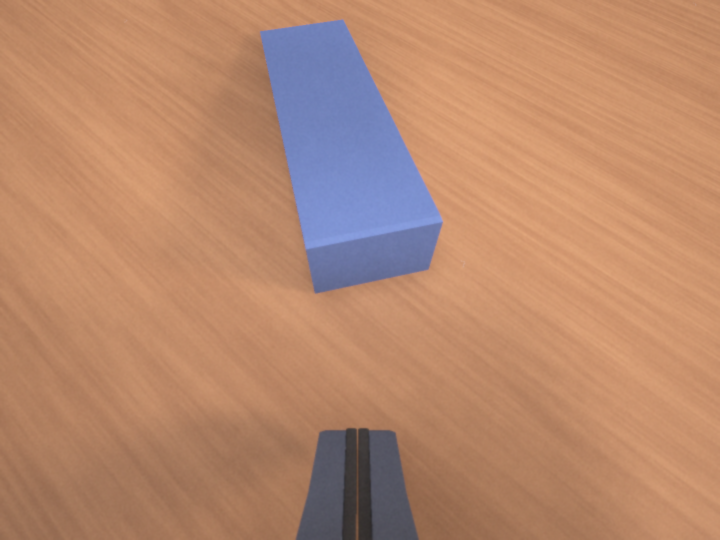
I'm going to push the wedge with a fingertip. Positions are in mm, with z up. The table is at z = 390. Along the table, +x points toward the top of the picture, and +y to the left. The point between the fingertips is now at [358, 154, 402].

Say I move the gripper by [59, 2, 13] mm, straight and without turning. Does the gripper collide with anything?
Yes.

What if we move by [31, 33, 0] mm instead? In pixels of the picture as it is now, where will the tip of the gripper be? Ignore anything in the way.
[224, 309]
